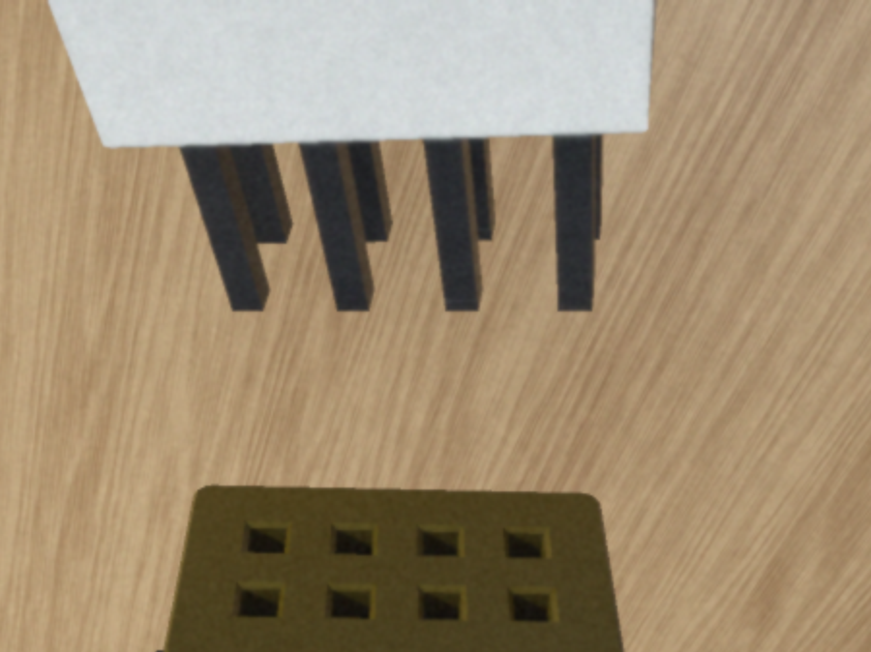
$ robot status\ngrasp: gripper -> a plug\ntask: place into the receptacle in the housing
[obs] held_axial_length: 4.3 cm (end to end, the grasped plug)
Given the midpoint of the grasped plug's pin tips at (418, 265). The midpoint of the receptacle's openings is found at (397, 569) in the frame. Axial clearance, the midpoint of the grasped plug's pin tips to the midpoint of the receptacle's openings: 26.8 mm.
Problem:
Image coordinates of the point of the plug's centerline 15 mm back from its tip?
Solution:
(387, 60)

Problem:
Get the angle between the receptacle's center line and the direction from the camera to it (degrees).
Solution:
46.1 degrees

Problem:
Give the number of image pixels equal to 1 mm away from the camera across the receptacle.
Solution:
7.8

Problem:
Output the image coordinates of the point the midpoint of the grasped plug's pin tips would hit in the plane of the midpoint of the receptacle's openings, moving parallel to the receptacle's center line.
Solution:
(410, 534)

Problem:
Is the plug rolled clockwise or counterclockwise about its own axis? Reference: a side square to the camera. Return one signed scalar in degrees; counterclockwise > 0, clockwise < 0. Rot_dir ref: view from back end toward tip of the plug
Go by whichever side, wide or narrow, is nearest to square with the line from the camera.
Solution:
-14.2

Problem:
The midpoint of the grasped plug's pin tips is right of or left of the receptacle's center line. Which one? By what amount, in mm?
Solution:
right, 1.2 mm

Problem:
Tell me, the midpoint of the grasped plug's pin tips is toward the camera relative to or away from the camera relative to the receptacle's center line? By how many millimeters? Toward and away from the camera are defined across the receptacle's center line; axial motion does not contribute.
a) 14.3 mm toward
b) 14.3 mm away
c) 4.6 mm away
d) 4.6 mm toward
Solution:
c

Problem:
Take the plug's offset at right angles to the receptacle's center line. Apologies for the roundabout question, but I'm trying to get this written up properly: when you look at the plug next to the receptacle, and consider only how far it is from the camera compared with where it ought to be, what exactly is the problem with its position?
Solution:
It's too far from the camera

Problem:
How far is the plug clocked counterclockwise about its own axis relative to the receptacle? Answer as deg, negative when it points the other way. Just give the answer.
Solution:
-9.3

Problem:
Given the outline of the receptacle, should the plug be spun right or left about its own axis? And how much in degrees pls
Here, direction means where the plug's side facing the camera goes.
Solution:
right, 9.3 degrees

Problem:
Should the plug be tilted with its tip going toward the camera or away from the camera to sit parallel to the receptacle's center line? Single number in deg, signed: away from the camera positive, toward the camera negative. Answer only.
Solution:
-6.6

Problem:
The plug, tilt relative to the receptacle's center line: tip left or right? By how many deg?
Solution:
right, 8.8 degrees
